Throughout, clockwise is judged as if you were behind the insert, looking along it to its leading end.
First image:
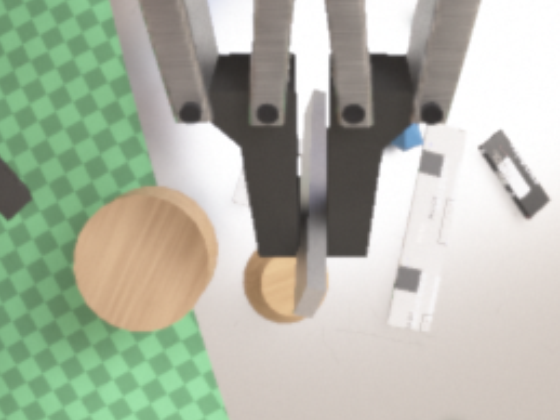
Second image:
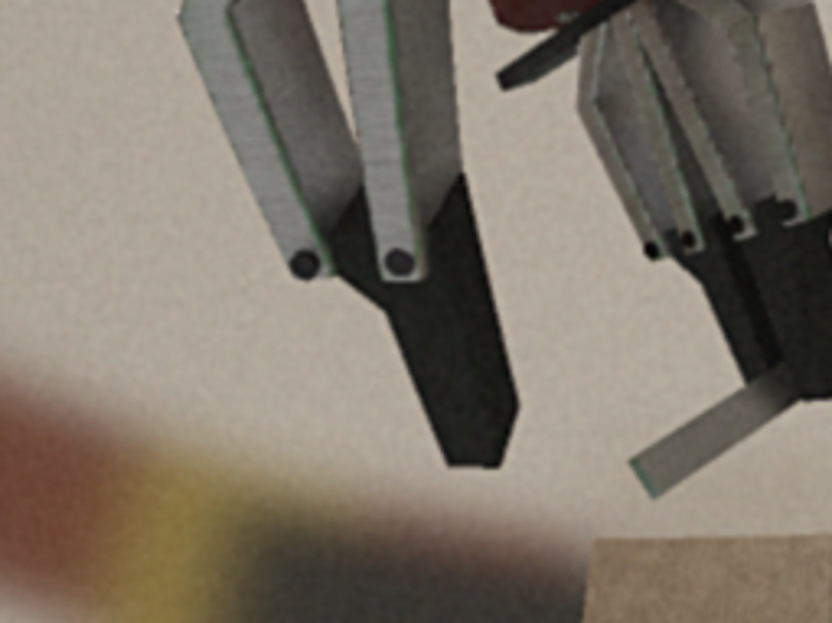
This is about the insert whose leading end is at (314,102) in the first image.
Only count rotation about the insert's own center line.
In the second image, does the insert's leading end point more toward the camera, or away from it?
Toward
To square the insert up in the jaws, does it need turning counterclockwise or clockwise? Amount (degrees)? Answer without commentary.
18 deg counterclockwise
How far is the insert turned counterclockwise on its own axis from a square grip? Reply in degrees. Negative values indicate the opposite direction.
-18
